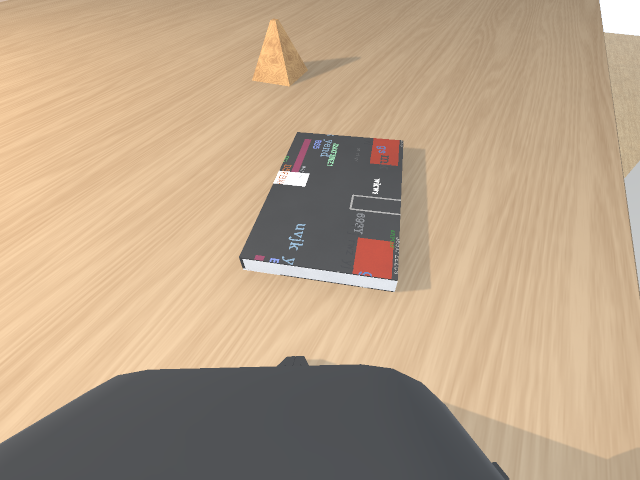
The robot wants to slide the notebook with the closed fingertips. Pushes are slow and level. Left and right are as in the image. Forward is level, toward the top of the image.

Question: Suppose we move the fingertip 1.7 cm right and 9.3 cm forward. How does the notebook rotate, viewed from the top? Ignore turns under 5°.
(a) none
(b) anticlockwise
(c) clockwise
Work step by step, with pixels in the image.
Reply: The push goes from [295, 360] to [327, 224].
In the image, it goes mostly up.
The center of mass is at [335, 195].
The push's line passes through the center of mass.
Pushing up, through the center of mass, slides it with almost no turn.
Answer: a
